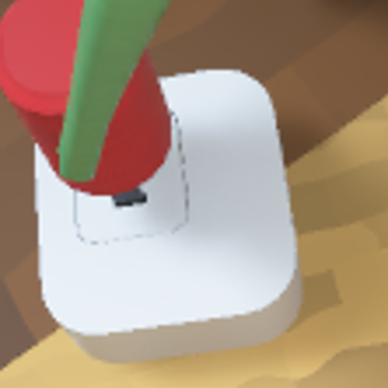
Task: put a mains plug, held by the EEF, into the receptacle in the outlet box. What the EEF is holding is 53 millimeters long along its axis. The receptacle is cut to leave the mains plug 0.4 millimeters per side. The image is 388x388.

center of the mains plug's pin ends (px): [126, 171]
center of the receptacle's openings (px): [127, 173]
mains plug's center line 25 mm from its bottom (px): [99, 115]
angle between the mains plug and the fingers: 21.3°
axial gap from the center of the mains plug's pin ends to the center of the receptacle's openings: 1 mm
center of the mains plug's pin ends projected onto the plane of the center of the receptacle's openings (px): [127, 173]
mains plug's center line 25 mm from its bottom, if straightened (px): [97, 112]
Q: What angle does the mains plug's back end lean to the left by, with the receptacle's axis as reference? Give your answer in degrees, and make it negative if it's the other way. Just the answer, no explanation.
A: -0.3
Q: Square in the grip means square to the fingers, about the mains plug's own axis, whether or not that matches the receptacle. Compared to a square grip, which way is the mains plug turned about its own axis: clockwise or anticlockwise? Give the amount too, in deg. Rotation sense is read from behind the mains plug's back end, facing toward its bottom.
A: 0.0°
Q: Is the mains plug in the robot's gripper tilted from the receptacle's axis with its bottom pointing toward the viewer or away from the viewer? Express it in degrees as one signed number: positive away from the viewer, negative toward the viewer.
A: 2.0
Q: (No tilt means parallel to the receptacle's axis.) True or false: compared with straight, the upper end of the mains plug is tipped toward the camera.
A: True
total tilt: 2.0°
